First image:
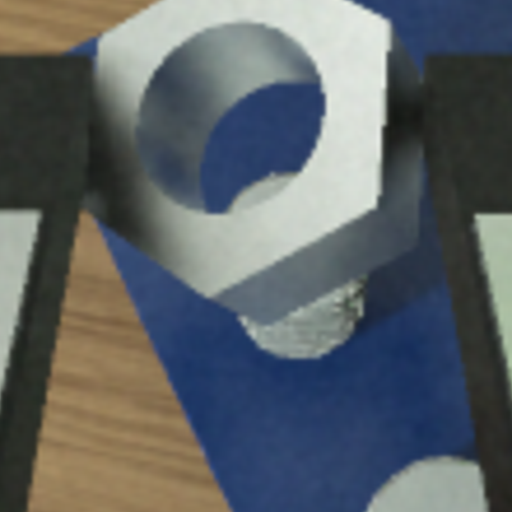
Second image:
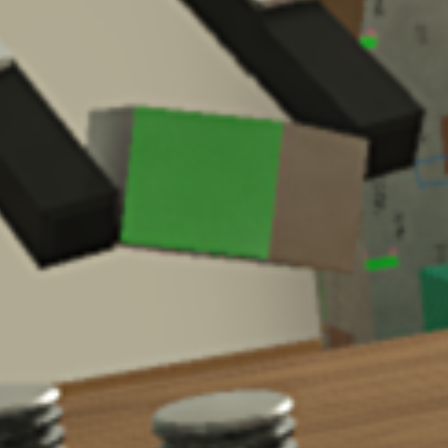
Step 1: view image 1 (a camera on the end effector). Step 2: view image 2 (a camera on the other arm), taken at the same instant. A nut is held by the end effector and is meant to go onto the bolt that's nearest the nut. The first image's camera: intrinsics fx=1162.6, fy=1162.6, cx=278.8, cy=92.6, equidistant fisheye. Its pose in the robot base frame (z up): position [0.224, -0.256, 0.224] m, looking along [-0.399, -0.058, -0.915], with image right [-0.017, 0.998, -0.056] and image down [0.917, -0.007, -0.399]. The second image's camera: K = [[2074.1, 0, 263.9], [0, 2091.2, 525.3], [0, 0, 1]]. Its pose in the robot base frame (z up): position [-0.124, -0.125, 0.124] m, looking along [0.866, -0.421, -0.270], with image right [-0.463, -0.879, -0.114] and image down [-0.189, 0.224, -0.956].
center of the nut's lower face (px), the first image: (283, 164)
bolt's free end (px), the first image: (291, 242)
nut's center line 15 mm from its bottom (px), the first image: (243, 129)
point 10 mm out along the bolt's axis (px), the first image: (288, 223)
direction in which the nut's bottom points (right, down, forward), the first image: [0.33, 0.34, 0.88]
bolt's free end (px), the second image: (221, 406)
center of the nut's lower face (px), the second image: (213, 257)
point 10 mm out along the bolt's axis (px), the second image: (213, 345)
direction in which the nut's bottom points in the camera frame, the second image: [-0.11, 0.99, 0.11]
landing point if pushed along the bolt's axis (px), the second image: (231, 410)
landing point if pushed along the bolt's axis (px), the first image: (291, 219)

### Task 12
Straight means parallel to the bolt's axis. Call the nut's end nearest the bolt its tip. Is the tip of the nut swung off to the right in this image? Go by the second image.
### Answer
No.

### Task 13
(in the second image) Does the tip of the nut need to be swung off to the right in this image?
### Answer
Yes.

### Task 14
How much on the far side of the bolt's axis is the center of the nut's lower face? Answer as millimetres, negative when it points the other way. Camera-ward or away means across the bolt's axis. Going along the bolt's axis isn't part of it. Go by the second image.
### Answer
-3.4

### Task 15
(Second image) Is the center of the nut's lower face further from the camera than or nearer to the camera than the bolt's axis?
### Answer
nearer

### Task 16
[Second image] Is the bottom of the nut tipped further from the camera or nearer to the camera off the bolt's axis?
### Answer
nearer

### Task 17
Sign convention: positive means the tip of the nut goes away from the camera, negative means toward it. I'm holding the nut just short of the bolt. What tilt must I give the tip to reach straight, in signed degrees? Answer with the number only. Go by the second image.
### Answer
9.1

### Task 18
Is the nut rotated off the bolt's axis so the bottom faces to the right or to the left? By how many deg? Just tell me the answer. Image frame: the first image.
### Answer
16.1° right
